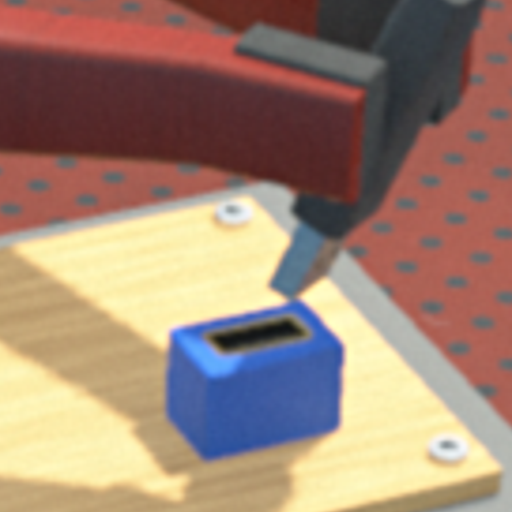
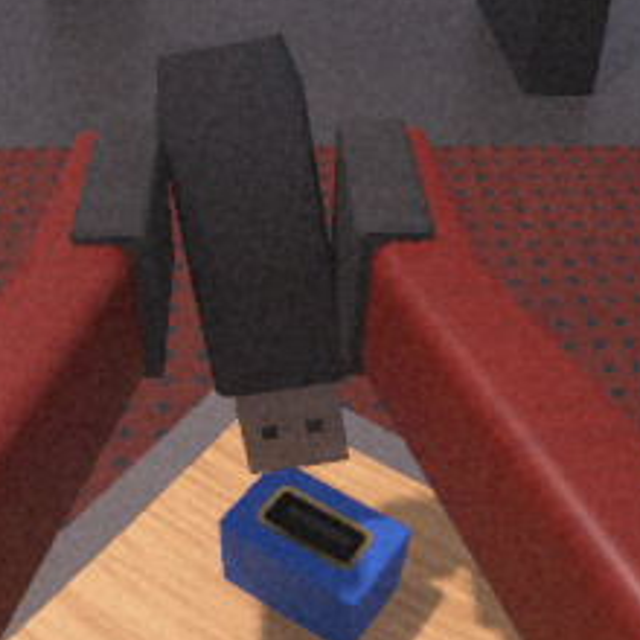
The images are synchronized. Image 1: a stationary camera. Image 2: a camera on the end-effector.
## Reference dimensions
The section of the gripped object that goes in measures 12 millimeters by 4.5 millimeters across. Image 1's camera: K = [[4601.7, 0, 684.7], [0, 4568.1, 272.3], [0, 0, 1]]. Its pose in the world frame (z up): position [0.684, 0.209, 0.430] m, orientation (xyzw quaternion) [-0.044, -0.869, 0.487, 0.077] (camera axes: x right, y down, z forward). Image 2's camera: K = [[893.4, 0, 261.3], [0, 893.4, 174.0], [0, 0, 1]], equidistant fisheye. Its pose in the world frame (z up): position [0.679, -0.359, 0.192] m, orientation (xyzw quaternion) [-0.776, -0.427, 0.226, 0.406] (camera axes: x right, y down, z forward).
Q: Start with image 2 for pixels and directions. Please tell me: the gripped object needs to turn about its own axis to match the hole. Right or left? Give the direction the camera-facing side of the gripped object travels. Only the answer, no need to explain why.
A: Left
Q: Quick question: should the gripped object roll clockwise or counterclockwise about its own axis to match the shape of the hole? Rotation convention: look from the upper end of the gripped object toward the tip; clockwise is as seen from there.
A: Clockwise
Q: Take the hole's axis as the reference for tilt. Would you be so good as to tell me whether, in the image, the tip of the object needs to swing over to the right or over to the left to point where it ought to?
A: It needs to swing 11° over to the left.
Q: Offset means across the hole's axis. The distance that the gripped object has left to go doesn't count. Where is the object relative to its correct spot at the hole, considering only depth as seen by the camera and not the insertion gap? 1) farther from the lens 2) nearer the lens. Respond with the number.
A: 1
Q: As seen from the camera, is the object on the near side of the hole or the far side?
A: far
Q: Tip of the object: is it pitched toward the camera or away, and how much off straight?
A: Toward, 18°
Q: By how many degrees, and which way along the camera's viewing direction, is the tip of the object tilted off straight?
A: 18° toward the camera
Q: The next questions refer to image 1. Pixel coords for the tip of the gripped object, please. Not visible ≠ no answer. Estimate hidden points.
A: (295,282)
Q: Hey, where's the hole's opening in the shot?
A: (257,335)
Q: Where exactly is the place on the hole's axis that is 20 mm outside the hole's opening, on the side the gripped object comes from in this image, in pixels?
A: (264,210)
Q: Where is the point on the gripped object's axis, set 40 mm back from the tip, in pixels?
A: (420,46)
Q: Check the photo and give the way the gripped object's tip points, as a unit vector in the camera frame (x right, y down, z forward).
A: [-0.45, 0.78, 0.44]
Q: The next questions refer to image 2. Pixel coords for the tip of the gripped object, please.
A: (299,458)
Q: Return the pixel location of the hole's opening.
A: (315,526)
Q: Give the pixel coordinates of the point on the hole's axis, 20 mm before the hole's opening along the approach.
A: (322,428)
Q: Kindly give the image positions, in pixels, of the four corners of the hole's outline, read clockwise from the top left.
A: (285,489), (368,536), (346,565), (261,516)
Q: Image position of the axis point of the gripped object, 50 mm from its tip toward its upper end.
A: (221,48)
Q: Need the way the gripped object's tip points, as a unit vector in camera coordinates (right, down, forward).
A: [0.17, 0.95, 0.26]
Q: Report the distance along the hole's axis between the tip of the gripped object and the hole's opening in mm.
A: 8.9 mm
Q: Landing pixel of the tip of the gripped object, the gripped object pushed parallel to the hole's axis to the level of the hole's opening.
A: (297,499)
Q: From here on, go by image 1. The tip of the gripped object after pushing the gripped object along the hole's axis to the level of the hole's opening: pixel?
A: (292,337)
